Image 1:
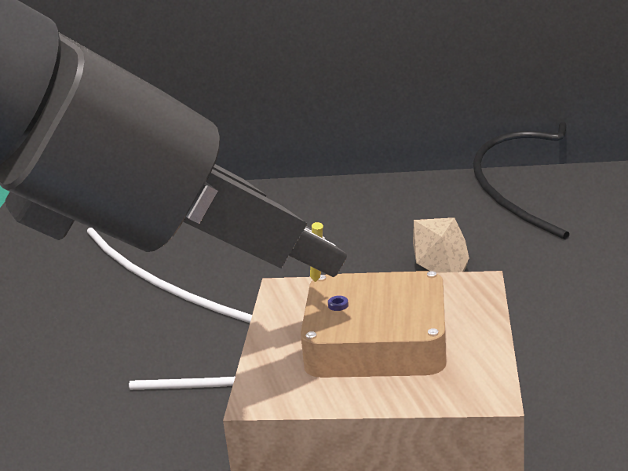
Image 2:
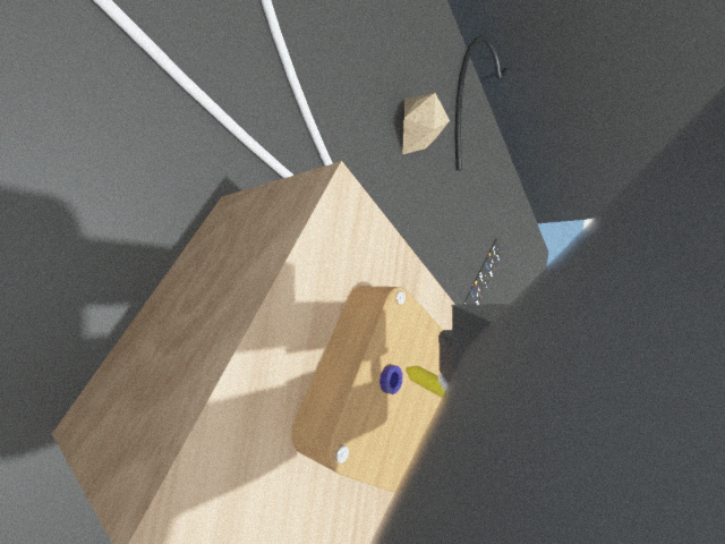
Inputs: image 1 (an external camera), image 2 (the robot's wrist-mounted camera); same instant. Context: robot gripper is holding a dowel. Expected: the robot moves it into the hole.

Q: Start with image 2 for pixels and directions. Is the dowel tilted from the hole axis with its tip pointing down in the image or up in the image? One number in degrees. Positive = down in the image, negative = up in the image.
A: -14
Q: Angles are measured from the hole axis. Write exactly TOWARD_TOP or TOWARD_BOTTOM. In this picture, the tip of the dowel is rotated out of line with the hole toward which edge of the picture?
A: TOWARD_TOP
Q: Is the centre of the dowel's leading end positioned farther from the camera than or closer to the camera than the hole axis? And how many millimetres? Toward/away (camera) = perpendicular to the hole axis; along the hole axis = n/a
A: 9.5 mm closer
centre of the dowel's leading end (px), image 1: (315, 280)
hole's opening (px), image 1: (337, 300)
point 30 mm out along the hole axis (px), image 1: (333, 244)
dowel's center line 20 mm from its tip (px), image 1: (316, 248)
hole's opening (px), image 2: (395, 380)
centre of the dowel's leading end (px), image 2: (406, 368)
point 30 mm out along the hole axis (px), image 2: (479, 400)
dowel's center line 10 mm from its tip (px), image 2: (434, 383)
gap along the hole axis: 10.0 mm
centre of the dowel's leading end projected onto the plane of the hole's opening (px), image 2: (381, 363)
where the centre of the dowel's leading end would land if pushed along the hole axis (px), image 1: (316, 298)
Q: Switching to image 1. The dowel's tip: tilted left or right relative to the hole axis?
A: left
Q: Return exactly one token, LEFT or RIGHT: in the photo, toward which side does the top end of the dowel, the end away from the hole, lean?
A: RIGHT
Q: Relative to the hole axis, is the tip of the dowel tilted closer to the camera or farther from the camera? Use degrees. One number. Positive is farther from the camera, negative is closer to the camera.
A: 14
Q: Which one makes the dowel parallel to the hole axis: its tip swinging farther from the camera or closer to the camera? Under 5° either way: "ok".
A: closer
